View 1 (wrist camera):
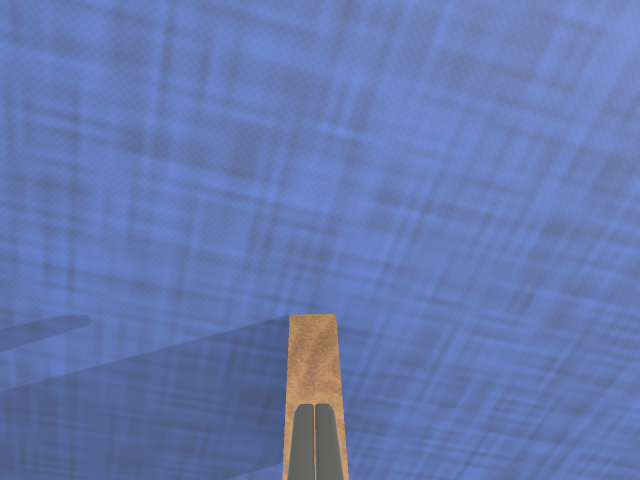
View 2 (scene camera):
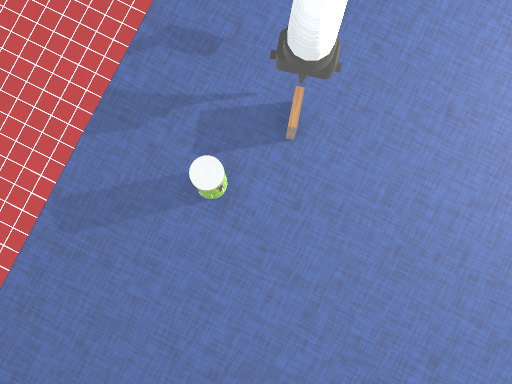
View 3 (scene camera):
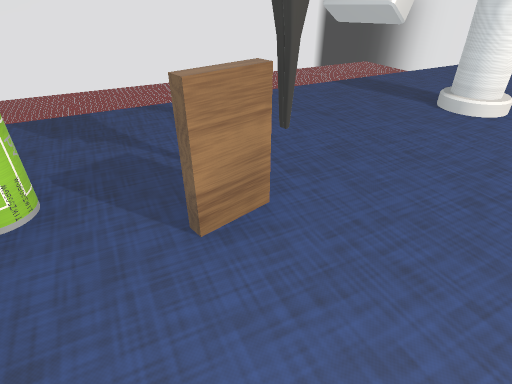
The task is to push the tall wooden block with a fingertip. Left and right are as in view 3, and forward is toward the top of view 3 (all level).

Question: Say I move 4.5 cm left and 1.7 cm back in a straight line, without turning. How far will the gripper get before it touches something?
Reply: About 1.8 cm
